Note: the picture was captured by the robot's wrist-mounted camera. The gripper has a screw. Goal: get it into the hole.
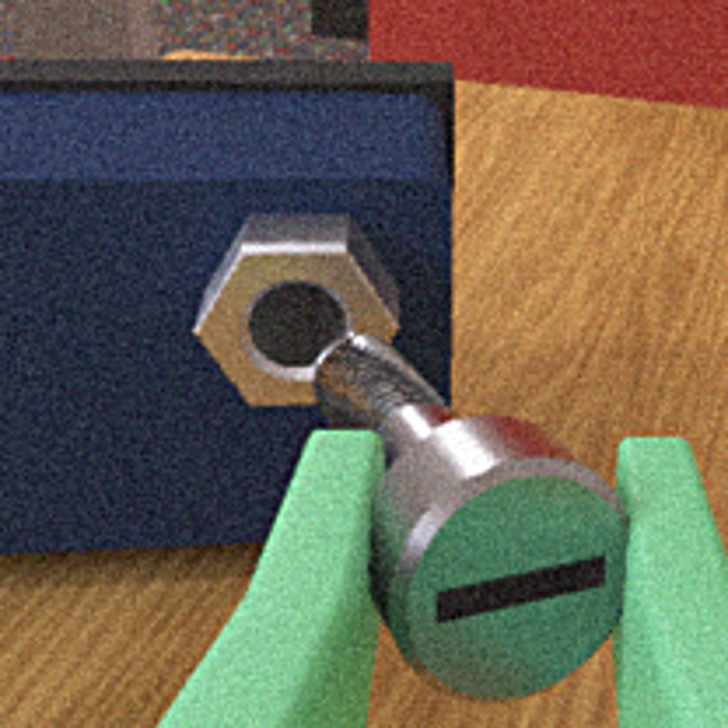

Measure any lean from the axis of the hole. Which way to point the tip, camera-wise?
Toward the camera.
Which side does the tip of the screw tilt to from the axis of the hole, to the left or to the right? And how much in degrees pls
14° left
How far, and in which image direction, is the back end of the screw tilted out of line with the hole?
14° to the right
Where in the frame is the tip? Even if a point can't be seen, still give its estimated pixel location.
[356, 376]
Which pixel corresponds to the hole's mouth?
[297, 330]
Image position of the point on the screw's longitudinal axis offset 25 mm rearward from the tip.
[412, 447]
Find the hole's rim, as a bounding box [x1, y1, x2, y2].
[247, 287, 345, 372]
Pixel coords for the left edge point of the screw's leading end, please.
[311, 377]
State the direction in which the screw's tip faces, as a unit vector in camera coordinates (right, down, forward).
[-0.40, -0.18, 0.90]
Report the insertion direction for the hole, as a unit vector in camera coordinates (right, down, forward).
[-0.13, -0.38, 0.92]
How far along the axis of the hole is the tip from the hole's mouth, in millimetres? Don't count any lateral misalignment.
12.6 mm
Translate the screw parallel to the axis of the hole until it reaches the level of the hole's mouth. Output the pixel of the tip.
[358, 329]
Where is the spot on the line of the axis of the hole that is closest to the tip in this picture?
[290, 378]
